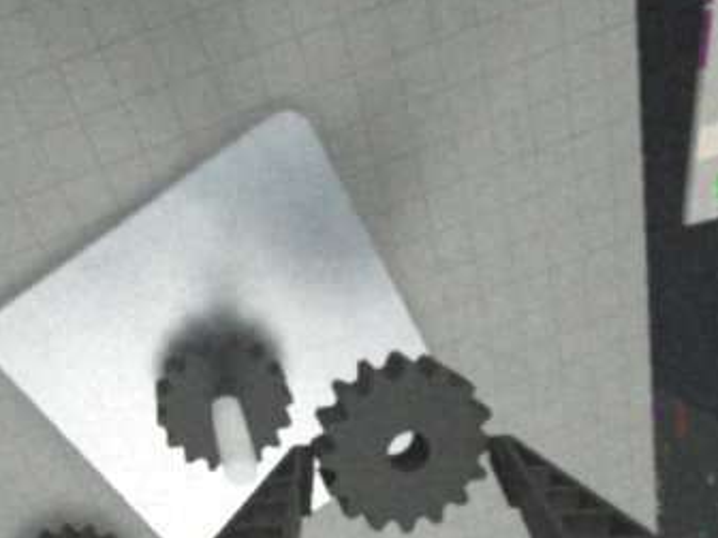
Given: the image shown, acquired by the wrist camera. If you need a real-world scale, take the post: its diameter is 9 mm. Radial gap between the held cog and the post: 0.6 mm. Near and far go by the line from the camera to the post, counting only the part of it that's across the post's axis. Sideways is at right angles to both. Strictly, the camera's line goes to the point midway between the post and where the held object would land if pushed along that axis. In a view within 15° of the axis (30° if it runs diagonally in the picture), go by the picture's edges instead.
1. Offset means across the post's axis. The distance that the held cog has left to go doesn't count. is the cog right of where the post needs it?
yes
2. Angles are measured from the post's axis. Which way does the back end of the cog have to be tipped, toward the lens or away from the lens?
Away from the lens
